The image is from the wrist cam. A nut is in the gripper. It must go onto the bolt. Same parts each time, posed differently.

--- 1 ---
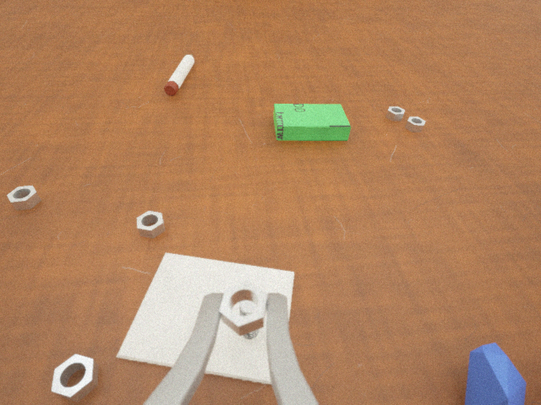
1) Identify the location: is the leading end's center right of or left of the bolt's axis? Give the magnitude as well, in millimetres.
Left, 1.5 mm
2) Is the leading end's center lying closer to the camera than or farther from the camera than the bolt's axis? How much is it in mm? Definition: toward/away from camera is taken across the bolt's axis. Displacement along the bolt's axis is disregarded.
Closer, 12.1 mm
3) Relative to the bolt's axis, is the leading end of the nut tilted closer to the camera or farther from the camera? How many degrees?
0 deg
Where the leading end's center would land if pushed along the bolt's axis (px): [245, 335]
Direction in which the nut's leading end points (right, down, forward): [0.00, 0.72, 0.70]

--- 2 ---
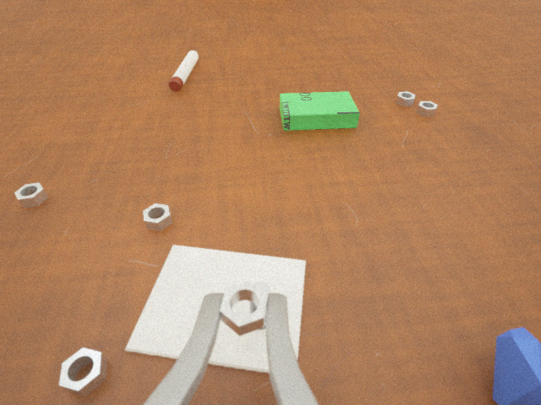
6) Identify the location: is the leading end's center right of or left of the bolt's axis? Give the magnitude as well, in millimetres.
Left, 5.4 mm
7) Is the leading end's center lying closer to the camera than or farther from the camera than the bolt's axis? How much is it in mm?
Closer, 12.2 mm
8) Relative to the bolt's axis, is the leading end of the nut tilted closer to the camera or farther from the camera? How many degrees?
0 deg
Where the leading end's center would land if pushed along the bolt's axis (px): [246, 325]
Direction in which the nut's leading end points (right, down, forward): [-0.04, 0.72, 0.70]

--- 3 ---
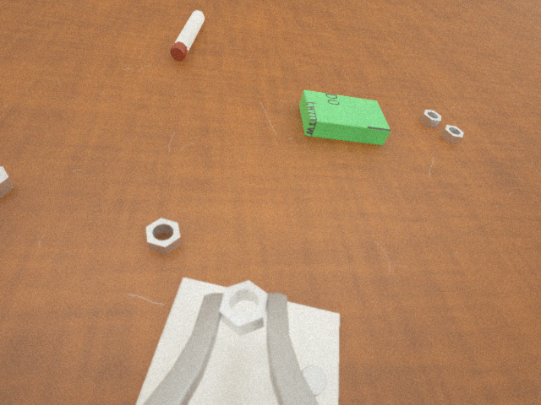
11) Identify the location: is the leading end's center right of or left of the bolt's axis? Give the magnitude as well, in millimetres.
Left, 21.0 mm
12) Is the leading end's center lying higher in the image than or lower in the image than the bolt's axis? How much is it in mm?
Higher, 17.2 mm
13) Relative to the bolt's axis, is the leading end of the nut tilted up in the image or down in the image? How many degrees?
Down, 6 deg
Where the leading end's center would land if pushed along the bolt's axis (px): [244, 315]
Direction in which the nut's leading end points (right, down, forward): [0.00, 0.72, 0.70]

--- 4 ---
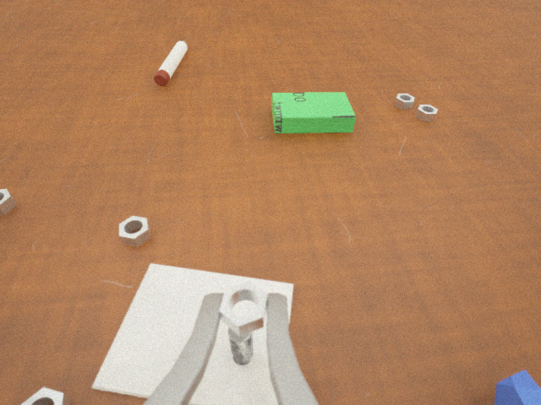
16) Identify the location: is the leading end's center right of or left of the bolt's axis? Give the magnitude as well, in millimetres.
Right, 2.0 mm
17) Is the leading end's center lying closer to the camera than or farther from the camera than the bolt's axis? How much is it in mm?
Farther, 1.8 mm
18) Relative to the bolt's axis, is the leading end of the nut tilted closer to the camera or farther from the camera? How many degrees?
Closer, 2 deg
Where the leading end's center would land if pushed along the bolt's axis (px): [245, 323]
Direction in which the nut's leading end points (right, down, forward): [0.00, 0.72, 0.70]

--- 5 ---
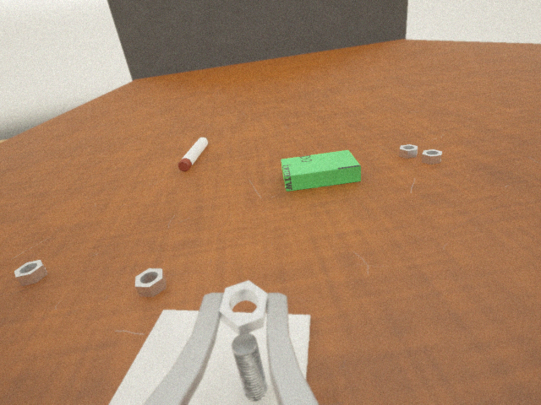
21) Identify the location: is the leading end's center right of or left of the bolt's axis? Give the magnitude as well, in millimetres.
Right, 2.4 mm
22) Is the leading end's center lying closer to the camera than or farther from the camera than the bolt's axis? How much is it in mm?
Farther, 6.9 mm
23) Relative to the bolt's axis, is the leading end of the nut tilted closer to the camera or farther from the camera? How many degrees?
Farther, 17 deg
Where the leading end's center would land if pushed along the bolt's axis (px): [247, 323]
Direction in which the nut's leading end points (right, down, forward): [0.00, 0.72, 0.70]

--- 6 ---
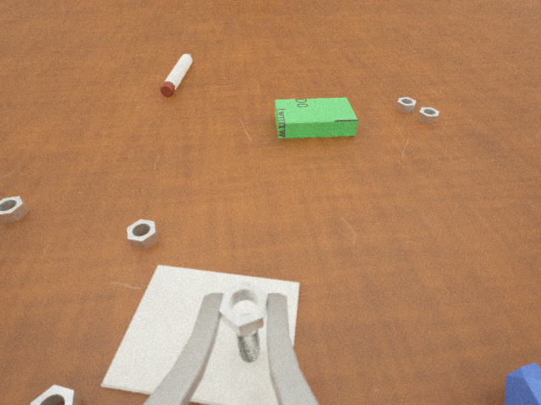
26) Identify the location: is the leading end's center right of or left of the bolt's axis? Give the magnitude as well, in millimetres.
0.0 mm
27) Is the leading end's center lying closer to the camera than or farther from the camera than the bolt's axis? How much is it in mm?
0.0 mm
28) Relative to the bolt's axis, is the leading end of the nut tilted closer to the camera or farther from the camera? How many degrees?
0 deg
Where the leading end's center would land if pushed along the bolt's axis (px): [246, 323]
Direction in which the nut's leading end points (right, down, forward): [0.00, 0.72, 0.70]

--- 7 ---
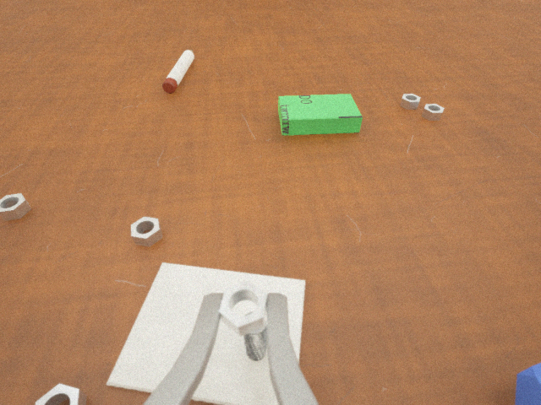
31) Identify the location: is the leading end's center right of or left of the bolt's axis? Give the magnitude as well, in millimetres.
Left, 2.3 mm
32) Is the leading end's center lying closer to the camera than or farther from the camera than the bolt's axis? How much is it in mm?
Farther, 0.6 mm
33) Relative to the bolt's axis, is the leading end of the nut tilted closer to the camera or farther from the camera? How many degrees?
0 deg
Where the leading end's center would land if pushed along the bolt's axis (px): [246, 321]
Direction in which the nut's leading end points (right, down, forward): [0.02, 0.71, 0.71]

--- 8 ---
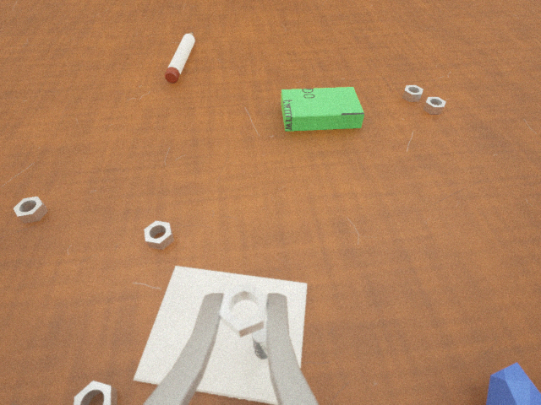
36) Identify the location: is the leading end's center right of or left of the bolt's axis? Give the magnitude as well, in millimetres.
Left, 4.8 mm
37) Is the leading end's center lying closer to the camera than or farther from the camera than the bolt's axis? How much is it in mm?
Closer, 0.5 mm
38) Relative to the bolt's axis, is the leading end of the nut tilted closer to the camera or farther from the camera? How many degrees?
0 deg
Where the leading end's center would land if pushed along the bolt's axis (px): [248, 335]
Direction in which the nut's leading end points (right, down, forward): [0.00, 0.63, 0.77]
